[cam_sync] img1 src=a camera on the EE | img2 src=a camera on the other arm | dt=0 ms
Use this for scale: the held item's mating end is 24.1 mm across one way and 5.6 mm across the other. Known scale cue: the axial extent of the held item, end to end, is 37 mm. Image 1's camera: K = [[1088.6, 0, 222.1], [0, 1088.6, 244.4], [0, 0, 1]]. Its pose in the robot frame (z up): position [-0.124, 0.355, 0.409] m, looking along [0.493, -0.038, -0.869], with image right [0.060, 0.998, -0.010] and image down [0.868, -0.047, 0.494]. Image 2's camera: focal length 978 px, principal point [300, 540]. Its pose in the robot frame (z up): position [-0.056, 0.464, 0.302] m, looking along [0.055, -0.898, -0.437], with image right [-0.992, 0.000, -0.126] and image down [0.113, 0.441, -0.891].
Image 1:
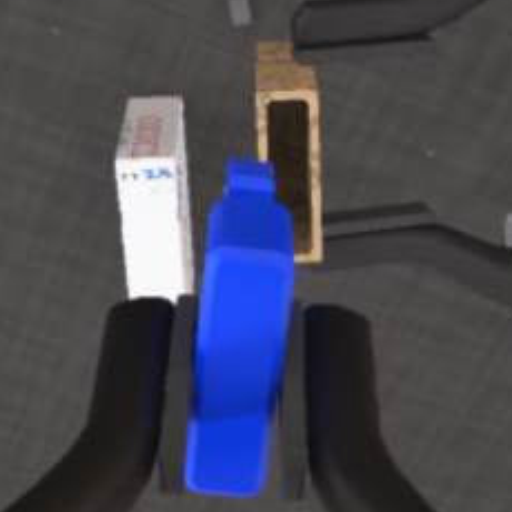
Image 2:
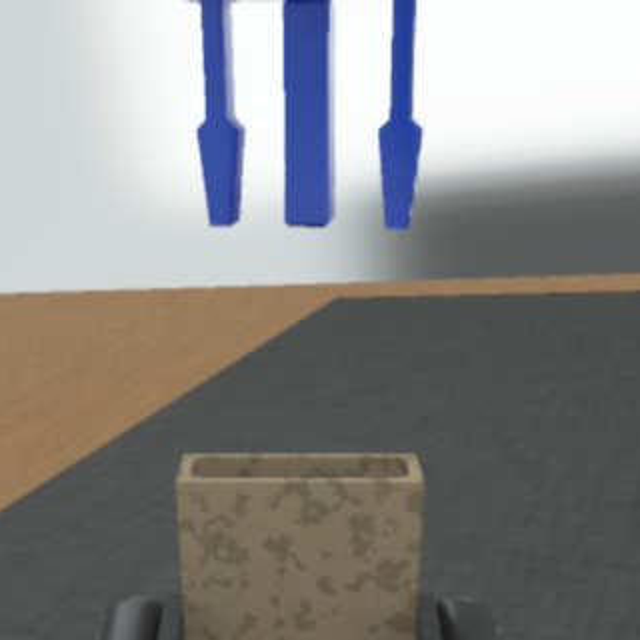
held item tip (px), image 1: [242, 238]
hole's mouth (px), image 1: [289, 179]
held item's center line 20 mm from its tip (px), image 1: [239, 306]
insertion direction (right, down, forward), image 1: [0.03, -0.38, 0.92]
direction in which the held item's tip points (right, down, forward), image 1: [0.03, -0.39, 0.92]
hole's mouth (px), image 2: [299, 467]
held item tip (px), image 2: [310, 224]
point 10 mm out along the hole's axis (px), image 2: [299, 382]
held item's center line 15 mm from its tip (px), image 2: [309, 73]
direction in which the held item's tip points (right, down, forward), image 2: [0.01, 0.90, 0.43]
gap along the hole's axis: 26.0 mm
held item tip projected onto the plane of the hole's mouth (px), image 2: [309, 447]
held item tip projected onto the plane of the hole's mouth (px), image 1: [244, 174]

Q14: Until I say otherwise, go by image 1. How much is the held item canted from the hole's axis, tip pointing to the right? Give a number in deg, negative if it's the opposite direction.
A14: 0

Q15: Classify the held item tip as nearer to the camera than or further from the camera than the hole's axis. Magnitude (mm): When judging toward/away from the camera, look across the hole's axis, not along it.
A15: 0.9 mm nearer

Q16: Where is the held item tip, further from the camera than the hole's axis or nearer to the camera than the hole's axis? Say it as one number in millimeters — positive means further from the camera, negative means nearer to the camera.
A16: -0.9

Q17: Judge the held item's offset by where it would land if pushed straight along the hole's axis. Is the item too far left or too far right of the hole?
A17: left

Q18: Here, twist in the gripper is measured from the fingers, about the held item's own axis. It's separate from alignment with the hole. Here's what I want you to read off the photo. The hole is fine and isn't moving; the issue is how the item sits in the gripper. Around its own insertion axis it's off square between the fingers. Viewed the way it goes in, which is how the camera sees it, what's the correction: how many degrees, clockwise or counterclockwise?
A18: 4 degrees counterclockwise

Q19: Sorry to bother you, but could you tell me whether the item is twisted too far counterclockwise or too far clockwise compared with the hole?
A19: Clockwise

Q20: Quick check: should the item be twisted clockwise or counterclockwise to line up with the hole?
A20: counterclockwise

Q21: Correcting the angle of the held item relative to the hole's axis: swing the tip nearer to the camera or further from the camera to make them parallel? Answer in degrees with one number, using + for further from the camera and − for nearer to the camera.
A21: 0

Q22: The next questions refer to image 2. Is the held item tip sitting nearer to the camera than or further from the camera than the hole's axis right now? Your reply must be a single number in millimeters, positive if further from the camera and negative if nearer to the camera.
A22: 6.8

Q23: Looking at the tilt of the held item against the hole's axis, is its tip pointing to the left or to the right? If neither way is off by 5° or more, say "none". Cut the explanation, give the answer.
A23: none
